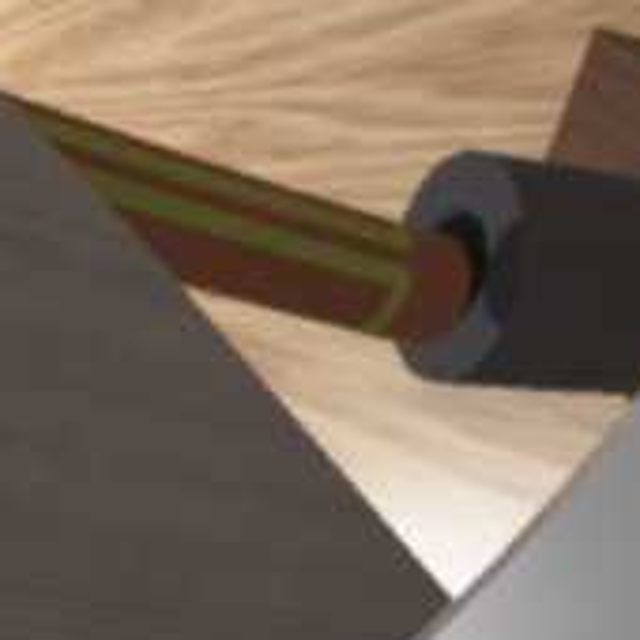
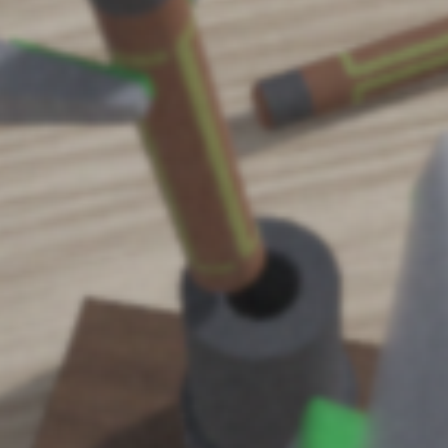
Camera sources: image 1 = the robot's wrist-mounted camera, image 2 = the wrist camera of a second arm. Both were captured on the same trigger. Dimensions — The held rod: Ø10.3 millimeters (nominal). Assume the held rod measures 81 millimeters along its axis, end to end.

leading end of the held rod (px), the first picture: (441, 294)
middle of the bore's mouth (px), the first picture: (451, 265)
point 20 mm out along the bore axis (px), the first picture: (266, 239)
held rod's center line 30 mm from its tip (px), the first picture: (164, 214)
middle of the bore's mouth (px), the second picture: (260, 284)
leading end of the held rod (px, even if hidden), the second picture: (226, 261)
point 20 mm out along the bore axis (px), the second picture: (253, 202)
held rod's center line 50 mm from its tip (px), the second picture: (165, 77)
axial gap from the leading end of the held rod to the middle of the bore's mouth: 3.2 mm
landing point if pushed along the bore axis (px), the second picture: (228, 273)
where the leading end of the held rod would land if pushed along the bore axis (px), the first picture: (469, 298)
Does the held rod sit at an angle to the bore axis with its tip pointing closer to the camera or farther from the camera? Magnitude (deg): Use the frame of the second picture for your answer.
farther, 7 deg
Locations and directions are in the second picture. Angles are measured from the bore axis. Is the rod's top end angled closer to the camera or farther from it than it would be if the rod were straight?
It's angled closer to the camera.
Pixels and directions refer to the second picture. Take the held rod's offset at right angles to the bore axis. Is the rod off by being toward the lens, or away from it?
Away from the lens, 2.3 mm.
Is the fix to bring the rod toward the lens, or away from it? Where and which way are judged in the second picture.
Toward the lens, 2.3 mm.
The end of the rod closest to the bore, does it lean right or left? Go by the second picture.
It leans right.
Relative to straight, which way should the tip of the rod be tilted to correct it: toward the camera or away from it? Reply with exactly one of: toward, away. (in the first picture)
toward
